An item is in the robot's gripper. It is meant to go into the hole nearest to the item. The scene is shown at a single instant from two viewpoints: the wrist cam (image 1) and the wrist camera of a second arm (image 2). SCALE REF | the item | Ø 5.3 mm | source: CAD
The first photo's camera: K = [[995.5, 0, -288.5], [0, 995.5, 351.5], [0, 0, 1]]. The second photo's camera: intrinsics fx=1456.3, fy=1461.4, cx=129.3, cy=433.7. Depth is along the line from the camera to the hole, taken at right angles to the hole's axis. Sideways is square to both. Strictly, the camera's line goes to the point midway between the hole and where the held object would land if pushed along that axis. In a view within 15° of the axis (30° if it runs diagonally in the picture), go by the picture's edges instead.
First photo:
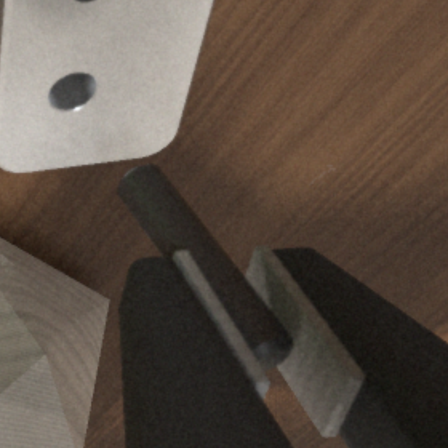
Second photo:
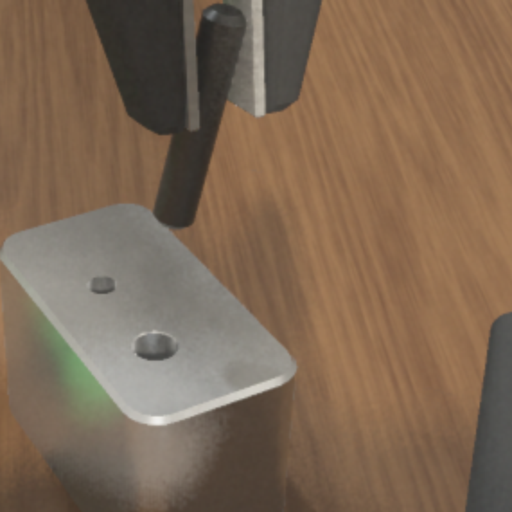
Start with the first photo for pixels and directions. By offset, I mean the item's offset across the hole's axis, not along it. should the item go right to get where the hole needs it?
no
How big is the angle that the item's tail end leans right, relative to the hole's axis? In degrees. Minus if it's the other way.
11
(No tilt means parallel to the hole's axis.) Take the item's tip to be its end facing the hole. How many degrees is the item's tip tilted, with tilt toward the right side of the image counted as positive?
-11°
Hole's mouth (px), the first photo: (72, 92)
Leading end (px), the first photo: (135, 177)
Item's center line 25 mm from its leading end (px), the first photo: (257, 340)
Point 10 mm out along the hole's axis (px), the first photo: (92, 144)
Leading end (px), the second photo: (172, 222)
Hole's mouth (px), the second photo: (155, 345)
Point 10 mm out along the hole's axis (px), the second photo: (155, 283)
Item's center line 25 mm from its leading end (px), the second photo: (221, 31)
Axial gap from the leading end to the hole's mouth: 18 mm
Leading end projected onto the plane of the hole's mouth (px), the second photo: (169, 334)
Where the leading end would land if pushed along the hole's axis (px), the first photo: (97, 82)
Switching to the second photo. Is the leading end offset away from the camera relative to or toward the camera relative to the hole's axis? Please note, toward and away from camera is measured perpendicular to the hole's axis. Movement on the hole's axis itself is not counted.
Away
